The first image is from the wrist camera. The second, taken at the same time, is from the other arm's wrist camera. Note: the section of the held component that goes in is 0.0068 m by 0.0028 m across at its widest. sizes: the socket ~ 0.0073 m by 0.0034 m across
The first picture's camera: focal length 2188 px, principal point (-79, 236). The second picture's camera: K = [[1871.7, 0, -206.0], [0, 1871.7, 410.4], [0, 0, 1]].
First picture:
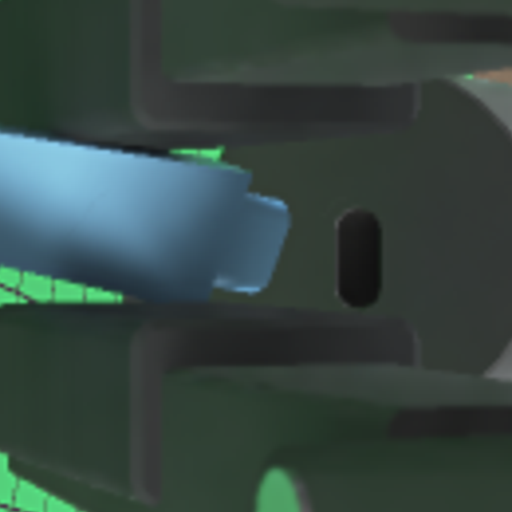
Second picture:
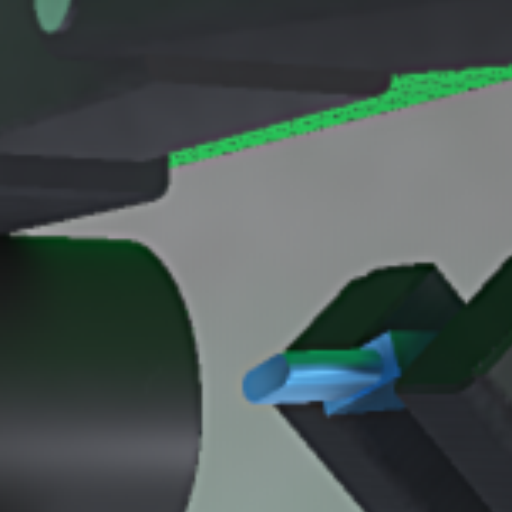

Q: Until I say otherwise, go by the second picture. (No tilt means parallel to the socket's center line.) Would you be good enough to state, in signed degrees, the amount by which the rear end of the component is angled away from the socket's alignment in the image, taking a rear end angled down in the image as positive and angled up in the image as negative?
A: -3.3°

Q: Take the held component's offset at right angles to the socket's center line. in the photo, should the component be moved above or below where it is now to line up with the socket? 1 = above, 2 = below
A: 2

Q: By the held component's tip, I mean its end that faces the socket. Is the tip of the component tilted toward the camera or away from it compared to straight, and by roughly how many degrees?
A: Toward the camera, 5.4°

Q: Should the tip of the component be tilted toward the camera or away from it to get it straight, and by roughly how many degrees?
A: Away from the camera, 5.4°

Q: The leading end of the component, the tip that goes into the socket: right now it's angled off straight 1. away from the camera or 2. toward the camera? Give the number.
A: 2

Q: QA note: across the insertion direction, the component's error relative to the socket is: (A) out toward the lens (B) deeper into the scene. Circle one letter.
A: B
